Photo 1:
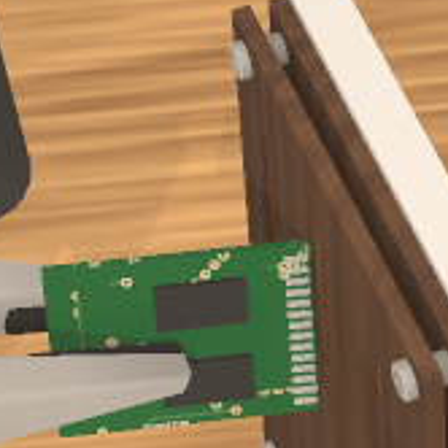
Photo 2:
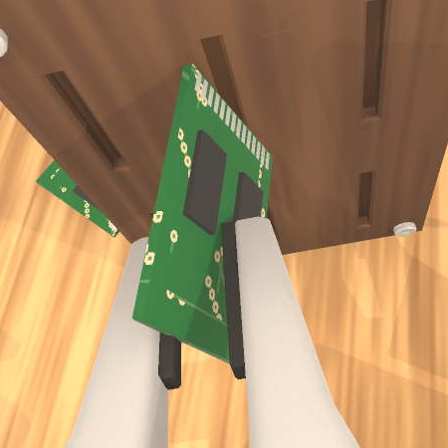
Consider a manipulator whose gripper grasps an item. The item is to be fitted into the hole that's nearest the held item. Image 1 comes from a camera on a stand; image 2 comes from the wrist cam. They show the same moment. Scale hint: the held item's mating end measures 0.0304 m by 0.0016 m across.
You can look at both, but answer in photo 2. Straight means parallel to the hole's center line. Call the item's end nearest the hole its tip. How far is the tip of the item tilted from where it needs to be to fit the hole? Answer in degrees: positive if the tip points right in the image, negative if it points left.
+14°
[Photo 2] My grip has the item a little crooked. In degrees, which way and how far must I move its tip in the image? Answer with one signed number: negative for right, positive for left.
14°
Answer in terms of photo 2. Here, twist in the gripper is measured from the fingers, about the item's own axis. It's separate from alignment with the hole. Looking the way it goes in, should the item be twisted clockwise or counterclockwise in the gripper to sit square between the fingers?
It should be twisted clockwise in the gripper.
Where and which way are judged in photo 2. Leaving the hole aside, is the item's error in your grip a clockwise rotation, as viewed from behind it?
No
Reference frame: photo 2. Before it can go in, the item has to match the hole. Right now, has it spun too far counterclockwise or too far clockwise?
counterclockwise
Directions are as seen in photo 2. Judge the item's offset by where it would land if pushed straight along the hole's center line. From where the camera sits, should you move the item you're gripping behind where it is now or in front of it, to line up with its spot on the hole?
In front
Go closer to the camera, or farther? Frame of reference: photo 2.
Closer.
